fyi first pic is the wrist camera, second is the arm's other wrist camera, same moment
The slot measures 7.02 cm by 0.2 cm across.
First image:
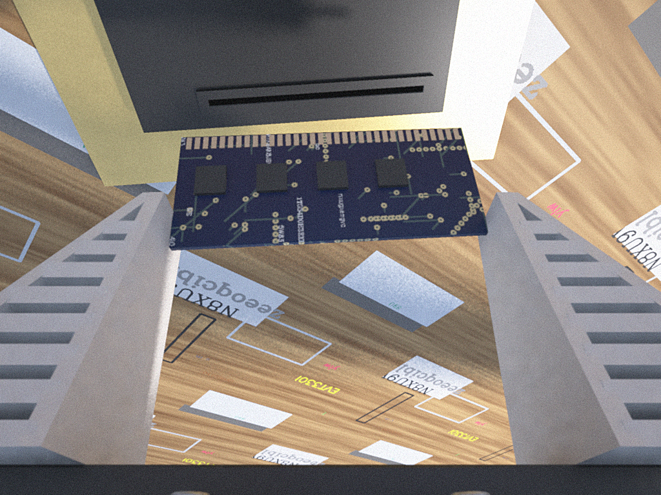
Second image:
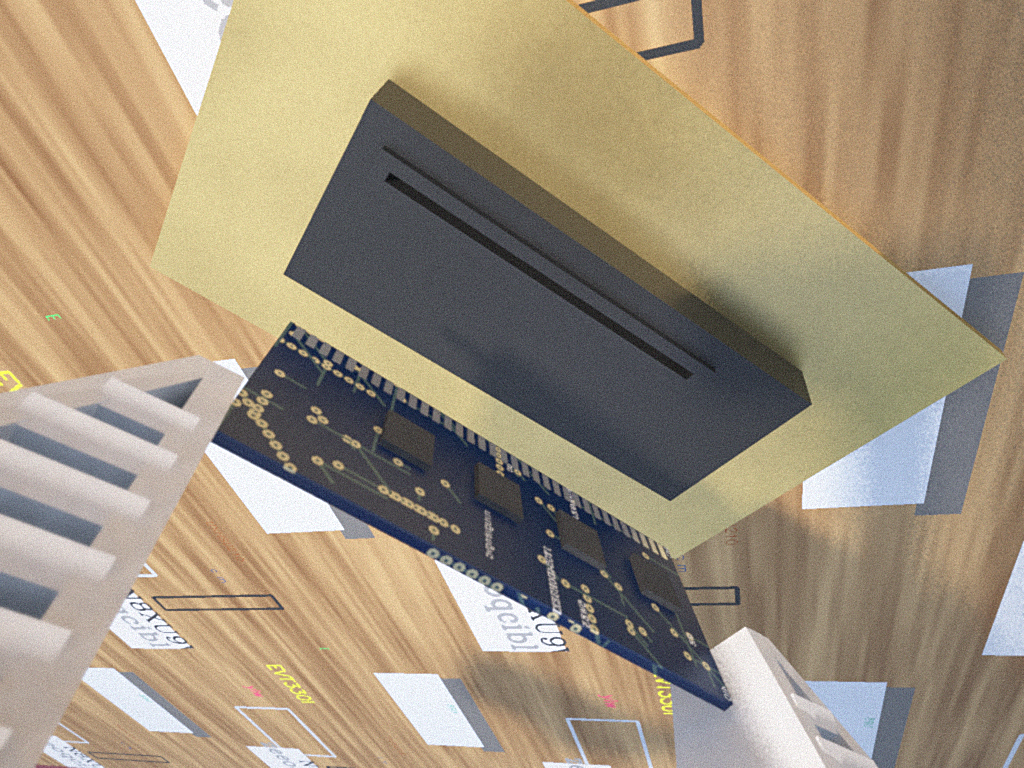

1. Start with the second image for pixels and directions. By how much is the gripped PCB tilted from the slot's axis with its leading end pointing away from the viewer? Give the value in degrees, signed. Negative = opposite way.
18
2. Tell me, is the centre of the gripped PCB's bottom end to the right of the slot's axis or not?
No
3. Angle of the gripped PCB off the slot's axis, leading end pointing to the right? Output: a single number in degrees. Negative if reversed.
-9
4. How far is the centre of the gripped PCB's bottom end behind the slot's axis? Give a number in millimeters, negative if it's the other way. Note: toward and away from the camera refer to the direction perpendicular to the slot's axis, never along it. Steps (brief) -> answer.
The second image: leading end at (495, 449), slot at (550, 285)
The first image: leading end at (323, 133), slot at (316, 96)
Let g be the gap along the axis, d the offset away from the second image's camera, and s the offset to the right in the second image
s ≈ -3.6 mm
In the second image it looks 25.7 mm out along the axis: 0.54 g + 0.84 d + 0.02 s = 25.7
In the first image it looks 9.0 mm out along the axis: 0.41 g - 0.84 d + 0.36 s = 9.0
Solving: g = 38.0 mm, d = 6.3 mm
Answer: 6.3
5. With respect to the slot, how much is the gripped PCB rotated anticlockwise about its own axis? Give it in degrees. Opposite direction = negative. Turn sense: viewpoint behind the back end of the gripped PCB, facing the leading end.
-2
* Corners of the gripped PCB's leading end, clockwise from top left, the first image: (187, 136), (456, 126), (454, 131), (188, 140)
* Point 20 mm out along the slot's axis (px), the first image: (319, 125)
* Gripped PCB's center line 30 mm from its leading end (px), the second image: (505, 587)
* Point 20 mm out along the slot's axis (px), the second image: (538, 350)
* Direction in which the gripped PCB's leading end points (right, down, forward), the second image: [-0.06, -0.42, 0.90]
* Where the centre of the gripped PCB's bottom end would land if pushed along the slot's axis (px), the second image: (526, 308)
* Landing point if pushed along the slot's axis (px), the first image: (316, 73)
